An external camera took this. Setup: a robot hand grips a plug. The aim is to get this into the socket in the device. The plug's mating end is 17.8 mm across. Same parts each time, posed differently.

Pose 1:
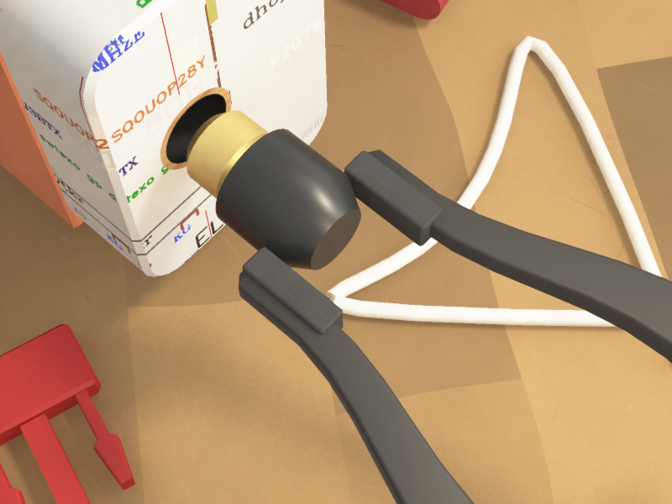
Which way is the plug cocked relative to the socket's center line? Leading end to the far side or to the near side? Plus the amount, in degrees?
0°
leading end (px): (208, 138)
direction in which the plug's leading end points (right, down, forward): [-0.74, -0.59, 0.31]

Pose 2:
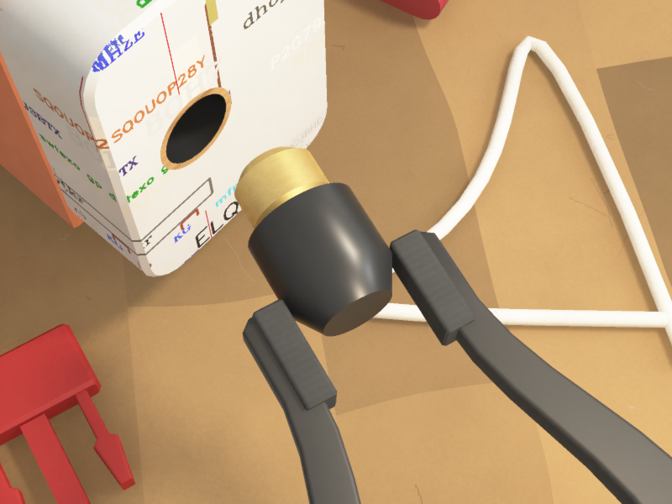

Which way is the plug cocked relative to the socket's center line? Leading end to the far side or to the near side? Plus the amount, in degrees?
far side, 4°
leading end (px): (267, 166)
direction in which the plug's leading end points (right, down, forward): [-0.50, -0.79, 0.35]

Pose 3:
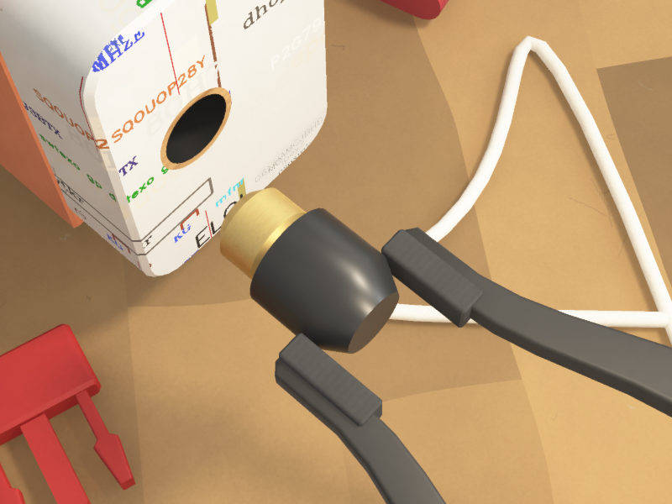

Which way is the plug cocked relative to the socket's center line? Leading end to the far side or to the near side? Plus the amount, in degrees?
0°
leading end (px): (241, 215)
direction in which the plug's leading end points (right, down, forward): [-0.74, -0.59, 0.31]

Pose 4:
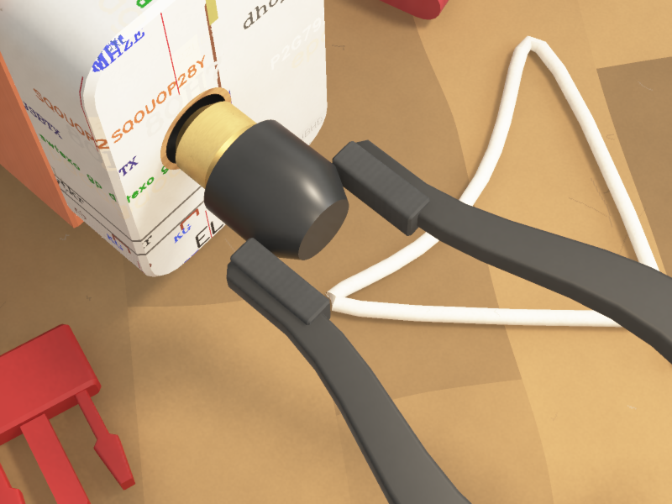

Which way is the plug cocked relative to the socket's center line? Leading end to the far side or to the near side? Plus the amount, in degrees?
0°
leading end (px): (196, 129)
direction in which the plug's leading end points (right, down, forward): [-0.74, -0.59, 0.31]
